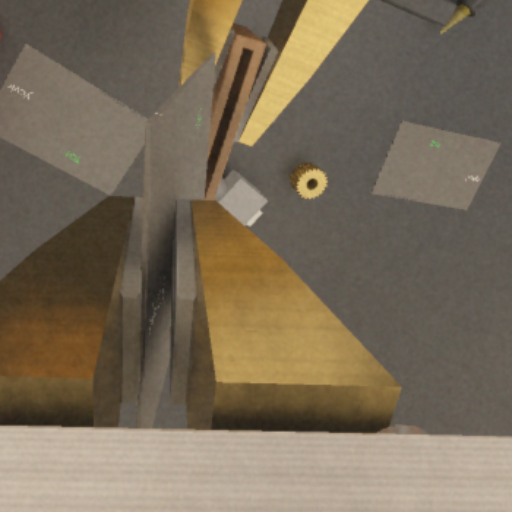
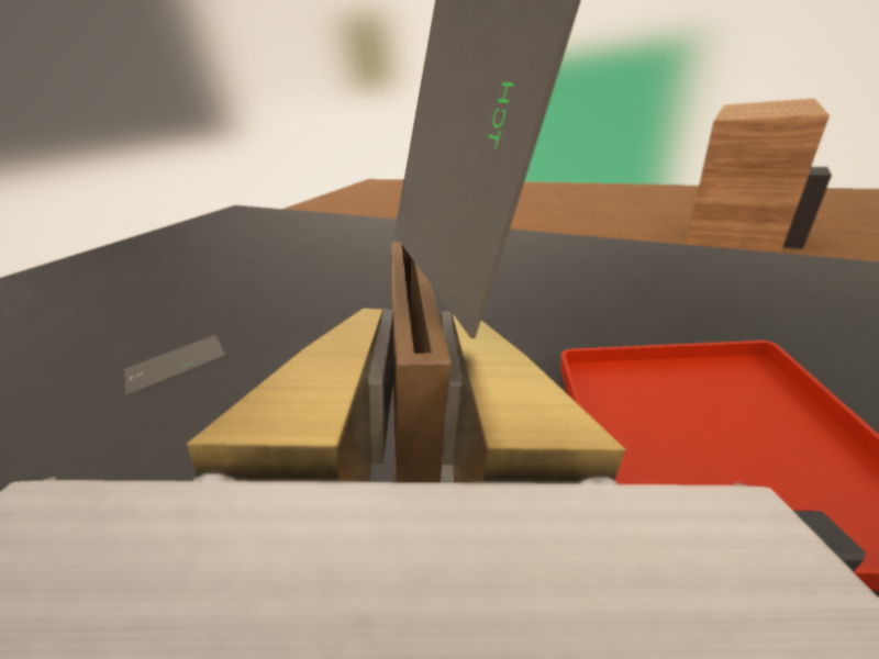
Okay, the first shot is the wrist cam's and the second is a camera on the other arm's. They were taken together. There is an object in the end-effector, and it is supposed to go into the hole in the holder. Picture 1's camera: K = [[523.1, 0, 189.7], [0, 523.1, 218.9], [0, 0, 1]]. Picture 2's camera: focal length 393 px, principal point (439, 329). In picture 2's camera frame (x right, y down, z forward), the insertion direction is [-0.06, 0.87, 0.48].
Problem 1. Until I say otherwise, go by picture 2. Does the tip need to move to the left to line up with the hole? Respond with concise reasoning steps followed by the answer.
Tip at (424, 274), hole at (412, 283)
Gap along the axis ≈ 1.6 mm
Pushed straight in, it lands at (424, 280)
Its miss has a component of 11.7 px to the right
Scale that way ≈ 4.56 px/mm
Offset = 11.7 / 4.56 = 2.6 mm
Final answer: yes

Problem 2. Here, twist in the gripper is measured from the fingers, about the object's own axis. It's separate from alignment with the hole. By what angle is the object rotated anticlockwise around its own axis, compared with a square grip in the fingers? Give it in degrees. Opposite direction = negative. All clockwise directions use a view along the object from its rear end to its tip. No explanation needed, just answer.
0

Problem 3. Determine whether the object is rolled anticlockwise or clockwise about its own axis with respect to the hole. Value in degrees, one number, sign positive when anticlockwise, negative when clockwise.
13

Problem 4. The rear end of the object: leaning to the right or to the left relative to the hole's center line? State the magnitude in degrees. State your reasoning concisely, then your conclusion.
Tip at (424, 274)
30 mm back along its center line: (458, 123)
If it were straight, that would be at (431, 119)
The difference has a component of 27.1 px to the right
At about 5.44 px/mm, that's 27.1 / 5.44 = 5.0 mm
Its rear end leans asin(5.0 / 30) = 10° that way, so its tip points to the left
Final answer: right, 10 degrees

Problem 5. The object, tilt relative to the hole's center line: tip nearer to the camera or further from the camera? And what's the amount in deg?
0 degrees

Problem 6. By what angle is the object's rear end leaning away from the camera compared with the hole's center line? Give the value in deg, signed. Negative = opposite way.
0
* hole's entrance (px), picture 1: (216, 147)
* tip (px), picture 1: (206, 152)
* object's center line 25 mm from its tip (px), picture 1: (196, 180)
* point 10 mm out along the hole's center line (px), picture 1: (219, 159)
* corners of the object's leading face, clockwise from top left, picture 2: (395, 235), (398, 236), (471, 335), (467, 335)
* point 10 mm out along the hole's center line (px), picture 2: (413, 238)
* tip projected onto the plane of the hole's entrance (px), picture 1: (206, 150)

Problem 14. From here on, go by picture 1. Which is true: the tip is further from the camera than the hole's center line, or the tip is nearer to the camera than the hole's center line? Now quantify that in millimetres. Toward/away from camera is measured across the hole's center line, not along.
0.0 mm
